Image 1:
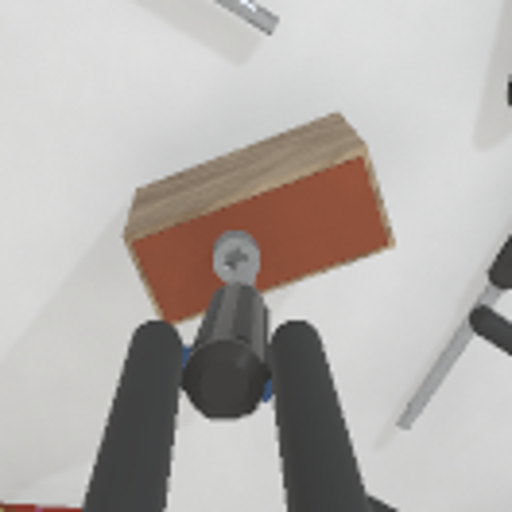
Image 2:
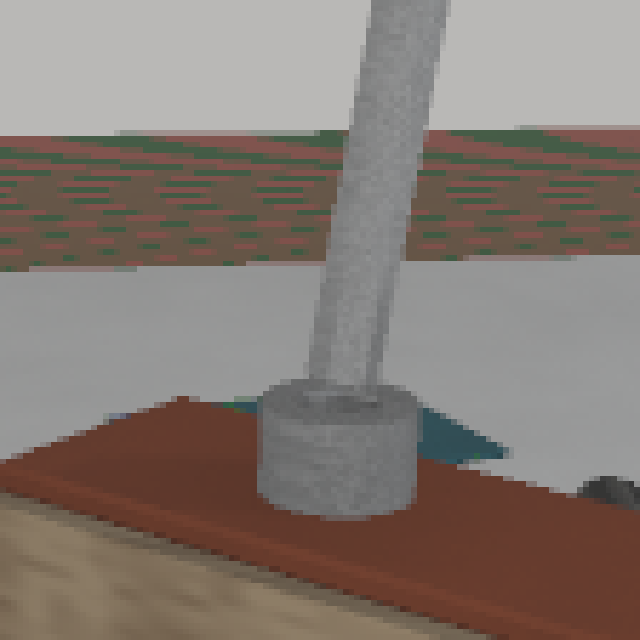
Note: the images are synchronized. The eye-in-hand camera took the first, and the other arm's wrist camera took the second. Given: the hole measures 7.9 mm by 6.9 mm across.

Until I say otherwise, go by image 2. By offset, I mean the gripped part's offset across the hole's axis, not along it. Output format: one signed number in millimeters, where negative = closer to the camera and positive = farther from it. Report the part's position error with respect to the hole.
-3.5
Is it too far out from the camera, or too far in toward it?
Too far in toward the camera, 3.5 mm.
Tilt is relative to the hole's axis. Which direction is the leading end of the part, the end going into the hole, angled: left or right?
left
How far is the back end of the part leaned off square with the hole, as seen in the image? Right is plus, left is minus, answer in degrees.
8°
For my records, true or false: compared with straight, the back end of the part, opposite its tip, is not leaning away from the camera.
False
